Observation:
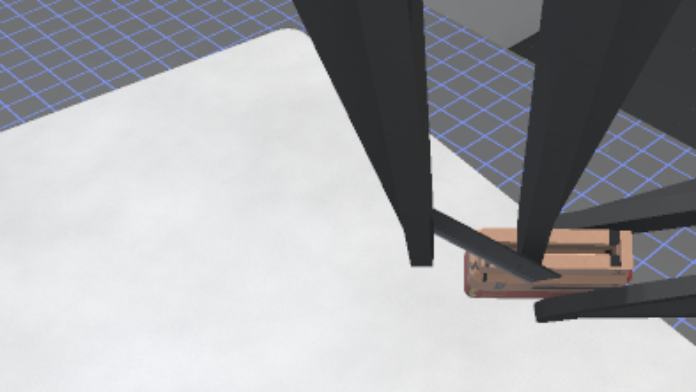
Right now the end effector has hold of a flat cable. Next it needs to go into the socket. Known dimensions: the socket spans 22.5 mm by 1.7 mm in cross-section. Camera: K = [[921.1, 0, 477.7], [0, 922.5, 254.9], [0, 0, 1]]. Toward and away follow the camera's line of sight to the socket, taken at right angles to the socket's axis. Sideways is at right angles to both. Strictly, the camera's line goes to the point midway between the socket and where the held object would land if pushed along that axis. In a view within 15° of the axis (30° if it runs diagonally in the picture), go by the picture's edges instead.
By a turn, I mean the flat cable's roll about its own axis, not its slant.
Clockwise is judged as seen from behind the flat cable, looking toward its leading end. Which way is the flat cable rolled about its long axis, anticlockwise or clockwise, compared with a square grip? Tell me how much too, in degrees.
Clockwise, 27°
